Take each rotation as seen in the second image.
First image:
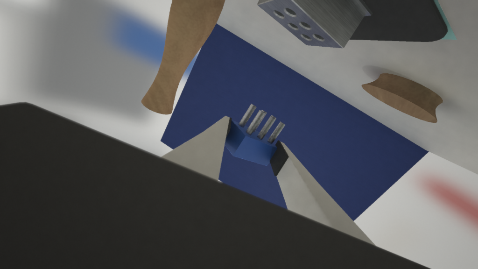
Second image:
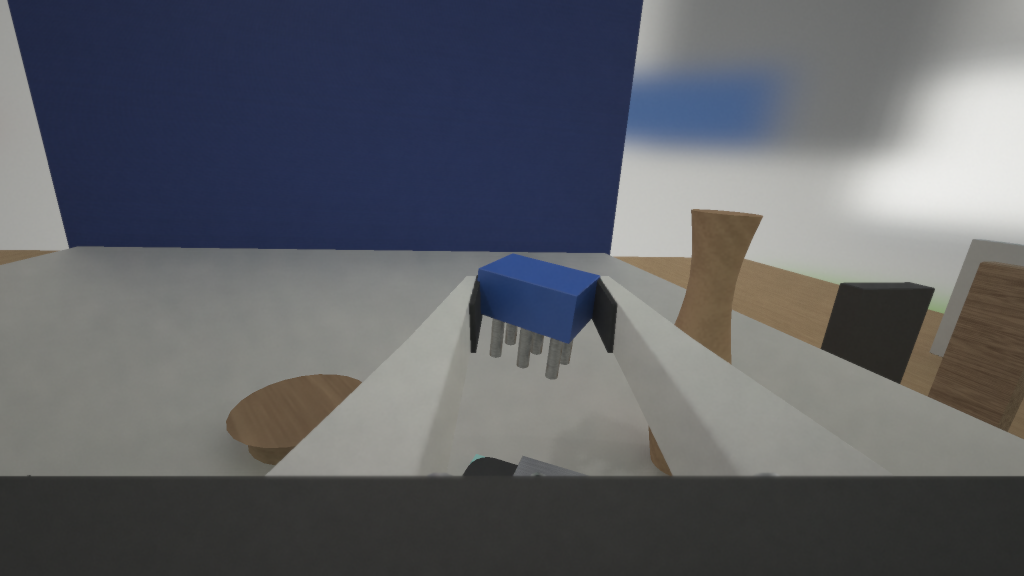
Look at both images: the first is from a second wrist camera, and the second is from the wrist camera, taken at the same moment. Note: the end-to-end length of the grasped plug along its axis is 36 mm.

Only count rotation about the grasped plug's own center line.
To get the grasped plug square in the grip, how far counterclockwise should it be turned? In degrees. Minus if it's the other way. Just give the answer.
29
